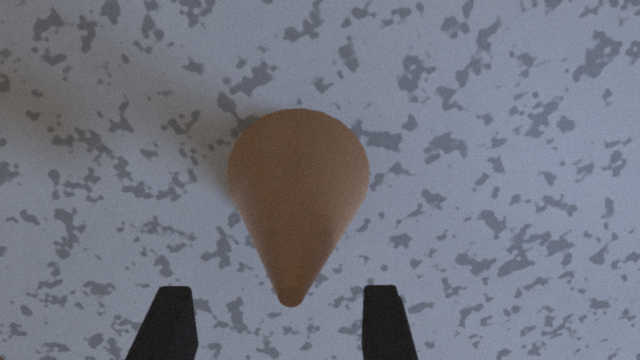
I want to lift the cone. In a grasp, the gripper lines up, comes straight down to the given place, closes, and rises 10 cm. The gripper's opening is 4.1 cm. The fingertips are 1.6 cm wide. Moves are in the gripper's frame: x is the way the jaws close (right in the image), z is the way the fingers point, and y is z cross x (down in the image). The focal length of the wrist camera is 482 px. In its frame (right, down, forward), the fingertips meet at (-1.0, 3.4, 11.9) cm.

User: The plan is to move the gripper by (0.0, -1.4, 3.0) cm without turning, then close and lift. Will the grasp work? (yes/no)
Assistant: yes
